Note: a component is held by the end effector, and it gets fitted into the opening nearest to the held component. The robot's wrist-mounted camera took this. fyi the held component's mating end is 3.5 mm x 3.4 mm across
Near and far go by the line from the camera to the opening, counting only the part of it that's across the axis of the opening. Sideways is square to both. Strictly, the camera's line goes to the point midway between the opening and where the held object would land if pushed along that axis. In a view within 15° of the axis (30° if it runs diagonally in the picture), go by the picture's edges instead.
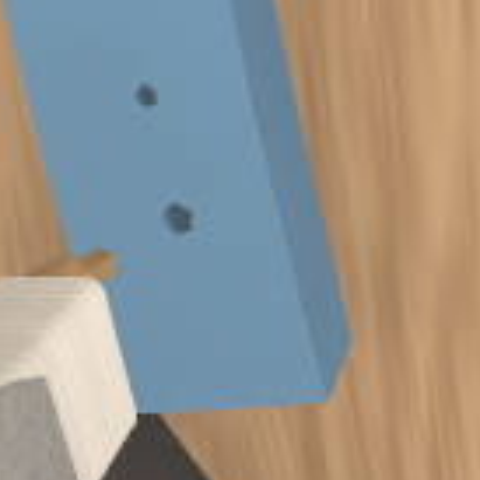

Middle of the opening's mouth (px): (177, 219)
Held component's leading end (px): (103, 263)
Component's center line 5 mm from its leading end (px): (87, 273)
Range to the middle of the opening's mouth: 14.6 cm
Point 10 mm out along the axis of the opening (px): (150, 252)

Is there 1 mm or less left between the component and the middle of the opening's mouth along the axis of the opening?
No
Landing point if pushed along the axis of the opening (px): (151, 209)
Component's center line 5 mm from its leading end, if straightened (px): (87, 282)

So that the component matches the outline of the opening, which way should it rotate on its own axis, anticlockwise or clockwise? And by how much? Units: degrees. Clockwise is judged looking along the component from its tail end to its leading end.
Hard to tell from this view: somewhere between 25° clockwise and 8° anticlockwise. A closer look or another angle would help.

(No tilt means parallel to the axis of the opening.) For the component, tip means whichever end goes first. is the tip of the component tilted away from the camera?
yes

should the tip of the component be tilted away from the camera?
no
